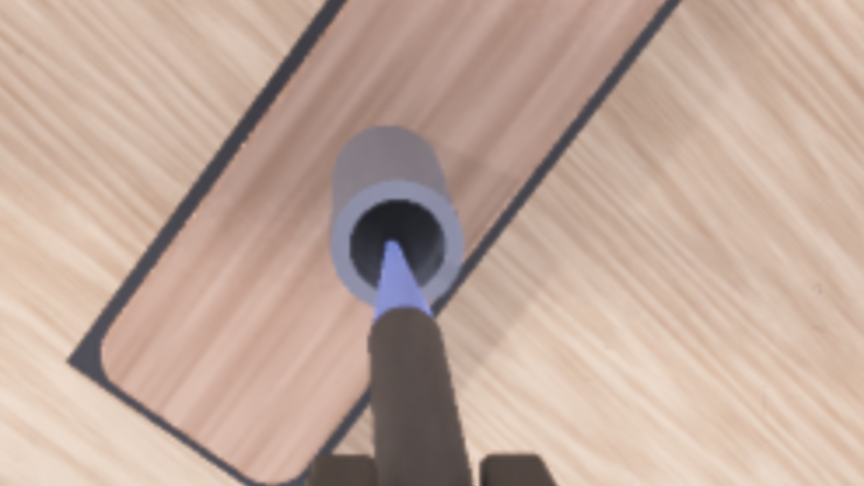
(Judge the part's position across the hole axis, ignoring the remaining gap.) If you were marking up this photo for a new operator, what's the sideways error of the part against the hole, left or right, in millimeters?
Left, 1 mm
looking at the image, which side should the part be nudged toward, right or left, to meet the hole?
right
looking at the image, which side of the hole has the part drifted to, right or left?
left
